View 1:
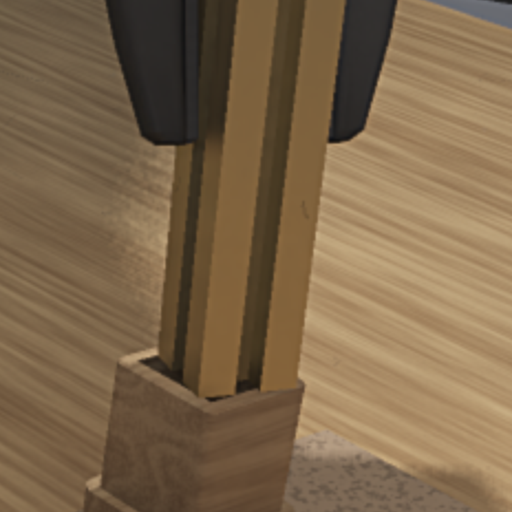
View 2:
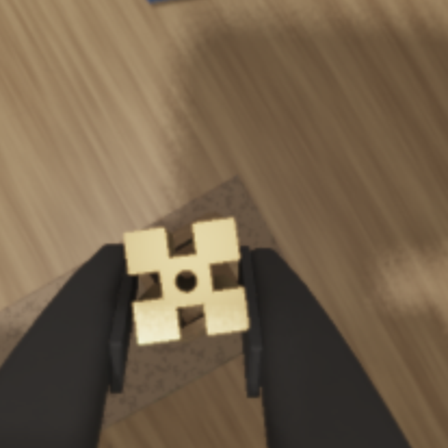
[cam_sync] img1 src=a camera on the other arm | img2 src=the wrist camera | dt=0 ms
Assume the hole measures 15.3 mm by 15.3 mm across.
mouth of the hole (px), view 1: (211, 370)
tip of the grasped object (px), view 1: (225, 371)
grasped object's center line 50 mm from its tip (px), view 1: (263, 22)
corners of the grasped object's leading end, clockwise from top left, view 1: (157, 355), (252, 345), (296, 388), (197, 398)
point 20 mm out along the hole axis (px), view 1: (233, 239)
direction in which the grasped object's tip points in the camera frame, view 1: [-0.03, 0.87, 0.49]
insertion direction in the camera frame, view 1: [-0.08, 0.86, 0.50]
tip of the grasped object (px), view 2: (187, 269)
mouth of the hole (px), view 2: (194, 279)
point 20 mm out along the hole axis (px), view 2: (189, 280)
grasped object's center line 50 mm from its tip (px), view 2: (186, 278)
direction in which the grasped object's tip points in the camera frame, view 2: [0.00, 0.03, 1.00]
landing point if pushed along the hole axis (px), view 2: (187, 269)
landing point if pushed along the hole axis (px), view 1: (224, 375)
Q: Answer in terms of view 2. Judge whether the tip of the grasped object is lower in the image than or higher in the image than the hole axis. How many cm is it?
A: higher, 0.19 cm
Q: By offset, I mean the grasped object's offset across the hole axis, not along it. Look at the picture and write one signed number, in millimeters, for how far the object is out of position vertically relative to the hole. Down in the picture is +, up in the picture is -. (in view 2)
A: -1.9 mm
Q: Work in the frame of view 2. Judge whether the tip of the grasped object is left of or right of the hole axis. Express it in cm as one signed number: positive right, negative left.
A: -0.15
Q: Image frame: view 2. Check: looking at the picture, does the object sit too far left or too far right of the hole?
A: Too far left
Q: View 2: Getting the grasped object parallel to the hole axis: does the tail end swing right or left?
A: left
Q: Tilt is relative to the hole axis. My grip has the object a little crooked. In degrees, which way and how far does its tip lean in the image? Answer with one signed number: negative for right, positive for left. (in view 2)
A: 3°
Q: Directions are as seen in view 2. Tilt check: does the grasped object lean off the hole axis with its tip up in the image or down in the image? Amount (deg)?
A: up, 1°
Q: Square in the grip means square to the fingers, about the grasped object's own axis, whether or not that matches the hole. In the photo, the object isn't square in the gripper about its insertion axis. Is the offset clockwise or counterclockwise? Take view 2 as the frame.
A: Counterclockwise
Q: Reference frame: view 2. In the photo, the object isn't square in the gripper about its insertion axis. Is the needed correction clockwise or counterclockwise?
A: Clockwise
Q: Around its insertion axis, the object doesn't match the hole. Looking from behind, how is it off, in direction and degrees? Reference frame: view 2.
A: Clockwise by 22°
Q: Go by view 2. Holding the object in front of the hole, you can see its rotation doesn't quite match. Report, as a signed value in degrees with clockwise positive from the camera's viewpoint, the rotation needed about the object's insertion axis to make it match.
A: -22 degrees
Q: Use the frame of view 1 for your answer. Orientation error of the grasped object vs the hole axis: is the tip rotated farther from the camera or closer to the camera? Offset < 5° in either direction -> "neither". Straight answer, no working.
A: neither
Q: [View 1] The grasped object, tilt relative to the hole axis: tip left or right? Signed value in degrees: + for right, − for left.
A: 3
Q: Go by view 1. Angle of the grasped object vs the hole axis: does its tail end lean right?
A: no
